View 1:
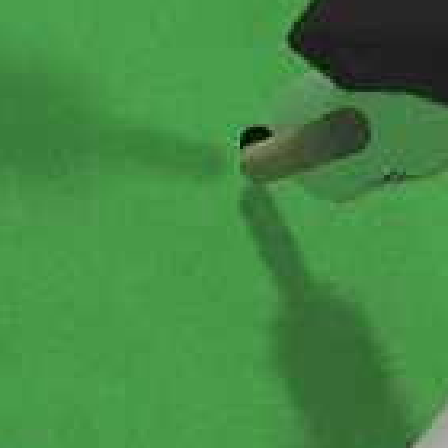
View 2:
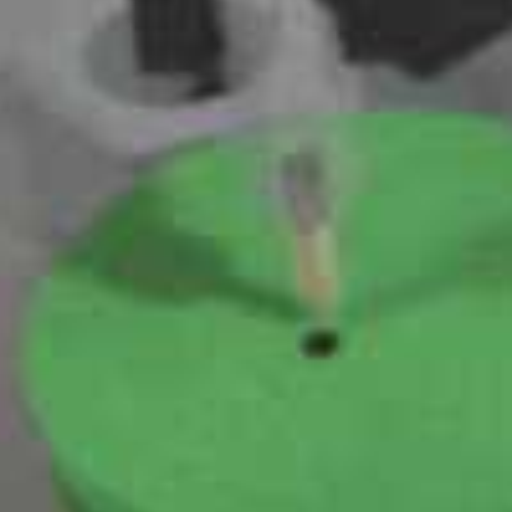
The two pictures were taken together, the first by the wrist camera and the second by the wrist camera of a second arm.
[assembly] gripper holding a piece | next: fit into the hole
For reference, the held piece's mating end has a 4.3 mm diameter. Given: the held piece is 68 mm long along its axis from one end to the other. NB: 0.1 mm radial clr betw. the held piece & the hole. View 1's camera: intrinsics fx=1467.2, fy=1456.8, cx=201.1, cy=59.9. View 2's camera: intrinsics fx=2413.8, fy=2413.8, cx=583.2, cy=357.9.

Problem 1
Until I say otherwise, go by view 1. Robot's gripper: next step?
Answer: Move the piece 1.7 mm toward the top of the picture and 3.3 mm to the far side. Then guide it straight in.
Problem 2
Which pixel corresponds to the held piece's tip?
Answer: x=257, y=165
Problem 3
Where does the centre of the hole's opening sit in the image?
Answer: x=259, y=146
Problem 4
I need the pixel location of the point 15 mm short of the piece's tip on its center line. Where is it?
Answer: x=335, y=136
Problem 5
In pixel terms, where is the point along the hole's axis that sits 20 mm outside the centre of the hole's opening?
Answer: x=363, y=97
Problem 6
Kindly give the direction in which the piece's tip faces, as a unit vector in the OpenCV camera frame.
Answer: [-0.44, 0.24, 0.86]
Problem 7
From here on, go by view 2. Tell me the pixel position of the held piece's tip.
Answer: x=320, y=297
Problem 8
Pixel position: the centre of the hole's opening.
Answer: x=320, y=343
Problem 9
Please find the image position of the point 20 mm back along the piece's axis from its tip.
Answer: x=297, y=146
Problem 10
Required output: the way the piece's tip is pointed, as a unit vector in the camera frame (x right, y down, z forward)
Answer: [0.05, 0.76, 0.65]
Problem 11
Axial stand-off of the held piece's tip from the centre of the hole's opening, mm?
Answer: 3.4 mm
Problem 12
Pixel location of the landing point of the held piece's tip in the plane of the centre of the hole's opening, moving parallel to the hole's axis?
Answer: x=324, y=321
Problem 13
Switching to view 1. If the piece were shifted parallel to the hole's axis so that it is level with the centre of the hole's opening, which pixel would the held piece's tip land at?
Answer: x=241, y=172
